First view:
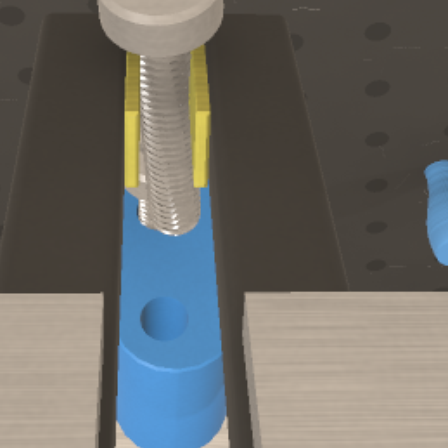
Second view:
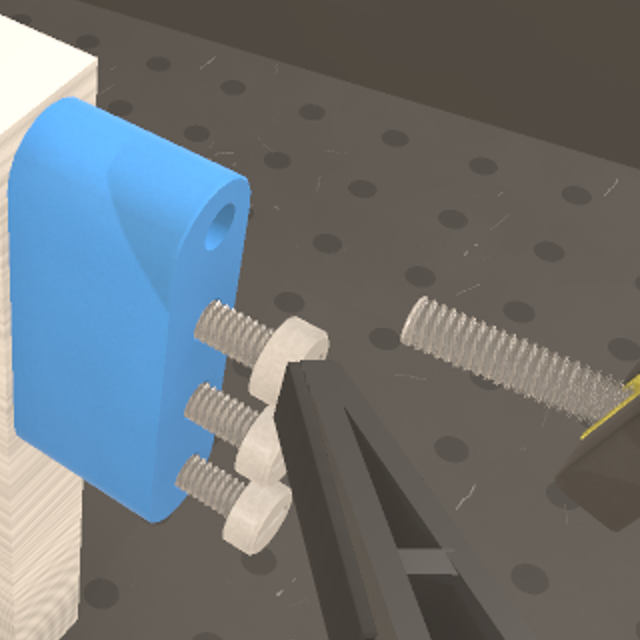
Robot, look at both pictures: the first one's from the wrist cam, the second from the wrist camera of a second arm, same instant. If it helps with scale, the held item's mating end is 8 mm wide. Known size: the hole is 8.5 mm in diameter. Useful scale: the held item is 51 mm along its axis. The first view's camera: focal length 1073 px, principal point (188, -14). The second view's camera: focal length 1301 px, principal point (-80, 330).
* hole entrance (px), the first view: (164, 318)
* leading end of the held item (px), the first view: (174, 214)
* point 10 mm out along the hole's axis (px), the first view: (165, 288)
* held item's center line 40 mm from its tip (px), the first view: (163, 35)
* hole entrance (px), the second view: (220, 227)
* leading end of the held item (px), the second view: (412, 319)
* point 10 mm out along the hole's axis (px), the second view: (273, 253)
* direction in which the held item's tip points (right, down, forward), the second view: [-0.77, -0.42, 0.48]
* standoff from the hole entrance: 34.0 mm
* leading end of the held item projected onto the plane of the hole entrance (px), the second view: (217, 222)
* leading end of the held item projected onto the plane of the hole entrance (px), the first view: (170, 327)
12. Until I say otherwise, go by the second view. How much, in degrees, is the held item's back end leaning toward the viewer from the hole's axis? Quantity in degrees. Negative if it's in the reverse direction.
-2
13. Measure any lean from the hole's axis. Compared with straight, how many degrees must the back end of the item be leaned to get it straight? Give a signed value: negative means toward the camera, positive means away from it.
-2°
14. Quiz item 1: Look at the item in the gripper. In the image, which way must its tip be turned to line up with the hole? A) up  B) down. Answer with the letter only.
A
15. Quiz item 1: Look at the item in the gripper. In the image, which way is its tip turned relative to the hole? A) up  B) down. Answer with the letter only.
B
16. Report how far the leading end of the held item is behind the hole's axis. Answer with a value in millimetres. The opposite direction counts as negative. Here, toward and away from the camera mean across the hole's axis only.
-1.9
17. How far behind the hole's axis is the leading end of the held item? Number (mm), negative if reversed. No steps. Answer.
-1.9
